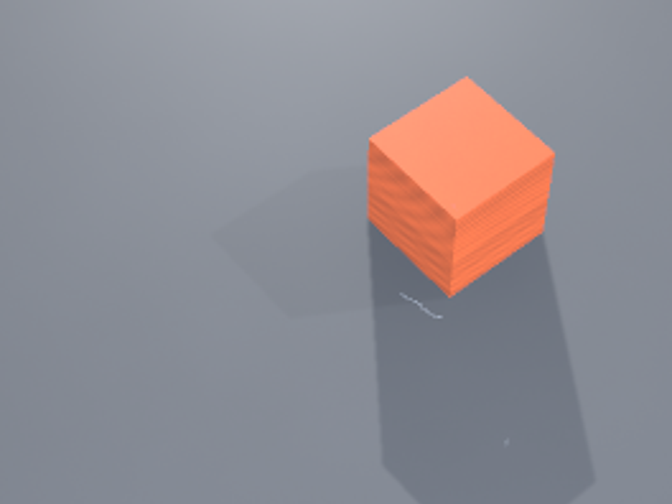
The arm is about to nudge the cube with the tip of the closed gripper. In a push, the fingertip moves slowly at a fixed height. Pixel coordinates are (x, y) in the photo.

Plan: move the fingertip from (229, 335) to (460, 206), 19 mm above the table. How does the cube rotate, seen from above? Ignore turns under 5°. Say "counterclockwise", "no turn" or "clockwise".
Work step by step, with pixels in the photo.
In the photo, it goes mostly right.
The center of mass is at (458, 186). Projected to the push's height, it's at (460, 166).
The push's line passes below the center of mass.
Pushing right, below the center of mass, turns it counterclockwise.
Answer: counterclockwise
